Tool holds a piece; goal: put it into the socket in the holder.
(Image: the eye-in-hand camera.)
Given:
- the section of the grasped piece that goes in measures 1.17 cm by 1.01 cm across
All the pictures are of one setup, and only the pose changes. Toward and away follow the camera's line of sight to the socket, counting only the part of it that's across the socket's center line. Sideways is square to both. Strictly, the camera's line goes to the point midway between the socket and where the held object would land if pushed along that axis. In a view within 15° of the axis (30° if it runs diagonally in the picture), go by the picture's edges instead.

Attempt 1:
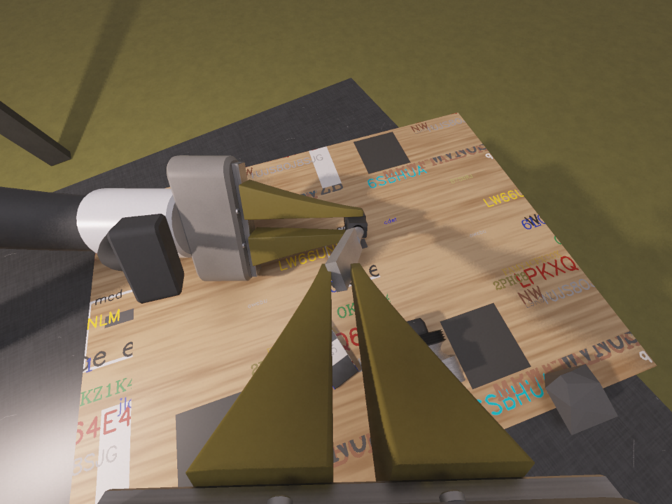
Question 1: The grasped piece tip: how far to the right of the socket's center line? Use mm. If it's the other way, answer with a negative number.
0.1
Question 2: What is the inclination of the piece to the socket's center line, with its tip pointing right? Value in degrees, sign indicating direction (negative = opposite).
14.9
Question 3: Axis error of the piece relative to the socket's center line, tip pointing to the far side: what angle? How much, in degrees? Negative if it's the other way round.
5.7
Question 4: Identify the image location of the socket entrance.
(357, 230)

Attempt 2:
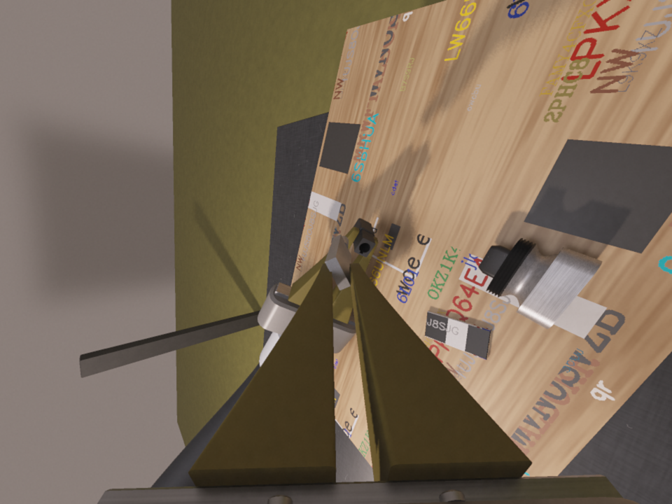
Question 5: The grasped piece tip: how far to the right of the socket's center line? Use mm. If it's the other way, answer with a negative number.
-19.8
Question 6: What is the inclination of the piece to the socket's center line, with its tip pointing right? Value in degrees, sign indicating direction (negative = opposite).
1.4
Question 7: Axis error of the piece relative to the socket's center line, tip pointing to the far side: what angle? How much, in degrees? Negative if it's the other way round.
13.5
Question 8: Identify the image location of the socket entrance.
(364, 247)

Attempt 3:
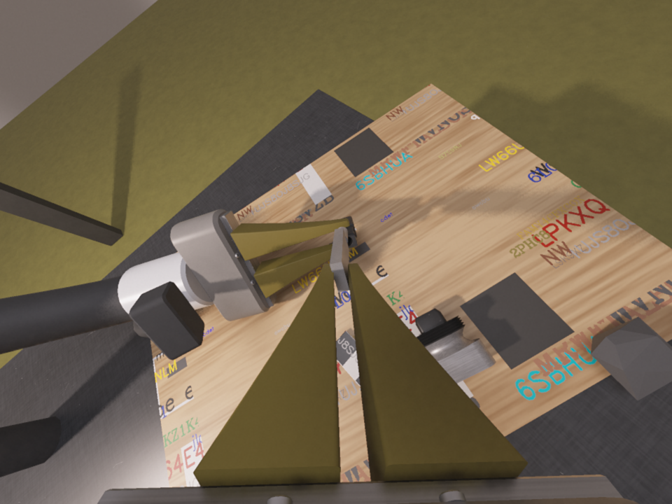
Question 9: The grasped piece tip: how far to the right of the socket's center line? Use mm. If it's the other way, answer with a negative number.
-3.1
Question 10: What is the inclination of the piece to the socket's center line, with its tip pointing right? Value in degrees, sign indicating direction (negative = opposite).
3.1
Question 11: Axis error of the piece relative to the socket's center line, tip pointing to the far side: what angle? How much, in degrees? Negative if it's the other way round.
1.4
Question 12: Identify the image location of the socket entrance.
(346, 241)

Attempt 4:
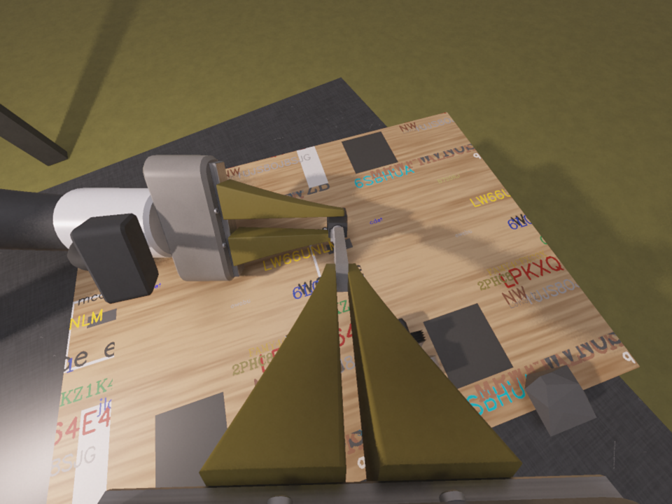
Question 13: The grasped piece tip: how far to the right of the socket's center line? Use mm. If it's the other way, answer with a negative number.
0.0
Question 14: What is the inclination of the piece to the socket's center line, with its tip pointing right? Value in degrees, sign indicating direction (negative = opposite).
-0.1
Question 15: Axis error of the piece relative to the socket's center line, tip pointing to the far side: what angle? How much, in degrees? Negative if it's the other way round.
0.0
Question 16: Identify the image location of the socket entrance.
(337, 230)

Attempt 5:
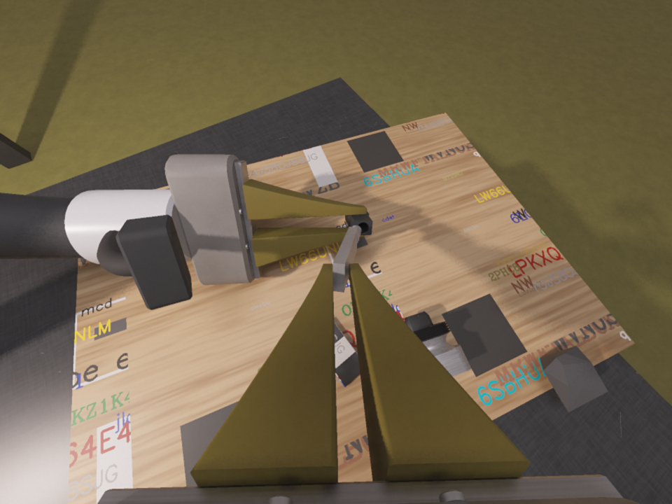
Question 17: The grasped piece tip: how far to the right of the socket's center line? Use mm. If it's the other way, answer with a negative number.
-6.6
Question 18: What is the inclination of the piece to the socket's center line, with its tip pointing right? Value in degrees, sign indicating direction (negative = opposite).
15.8
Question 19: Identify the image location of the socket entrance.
(362, 228)

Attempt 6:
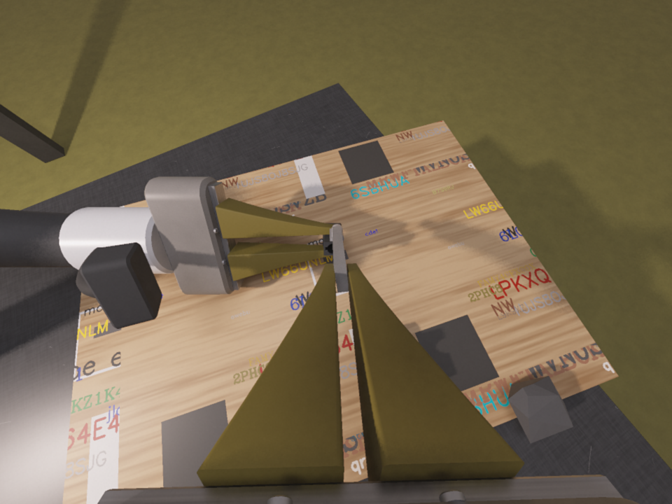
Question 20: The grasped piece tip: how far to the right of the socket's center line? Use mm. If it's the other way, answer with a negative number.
4.8
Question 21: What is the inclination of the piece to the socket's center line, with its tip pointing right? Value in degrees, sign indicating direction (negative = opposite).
-0.3
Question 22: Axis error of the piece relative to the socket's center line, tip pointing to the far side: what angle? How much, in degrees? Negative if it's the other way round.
0.5
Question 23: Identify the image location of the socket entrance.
(332, 248)

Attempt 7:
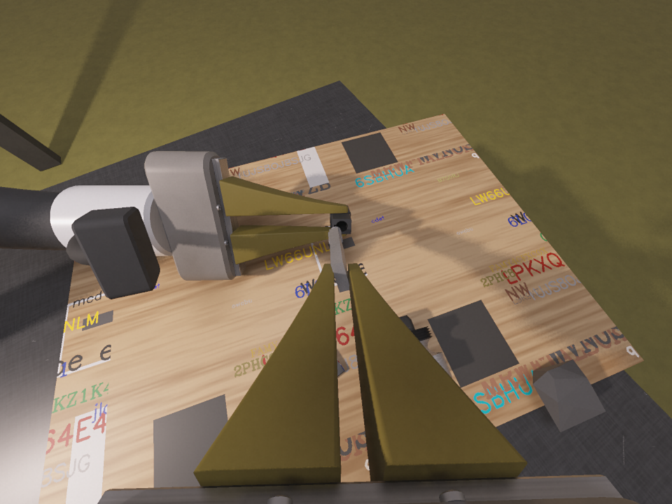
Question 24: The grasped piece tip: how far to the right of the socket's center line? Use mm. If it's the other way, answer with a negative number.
-6.3
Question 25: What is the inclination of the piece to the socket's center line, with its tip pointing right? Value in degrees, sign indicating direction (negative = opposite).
0.0
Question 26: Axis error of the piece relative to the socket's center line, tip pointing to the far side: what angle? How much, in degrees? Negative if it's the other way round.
-0.4
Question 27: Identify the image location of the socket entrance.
(341, 226)

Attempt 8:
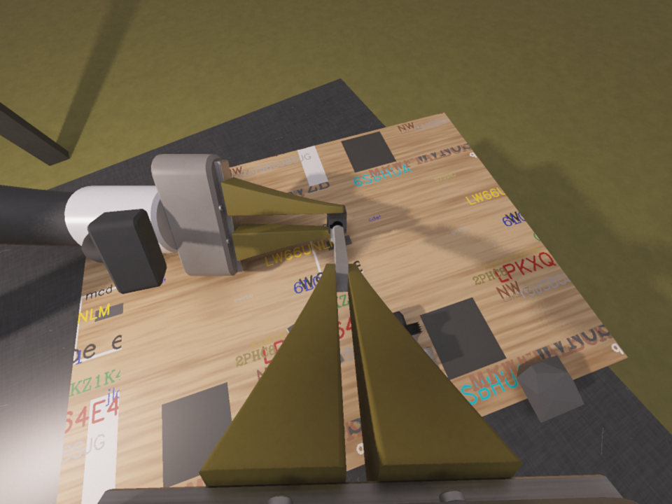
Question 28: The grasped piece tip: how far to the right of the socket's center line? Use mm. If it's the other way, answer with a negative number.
0.0
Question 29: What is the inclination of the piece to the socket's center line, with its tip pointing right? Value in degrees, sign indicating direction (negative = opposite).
0.0
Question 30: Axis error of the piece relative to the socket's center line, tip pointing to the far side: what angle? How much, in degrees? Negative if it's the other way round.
0.0
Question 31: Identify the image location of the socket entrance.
(337, 226)
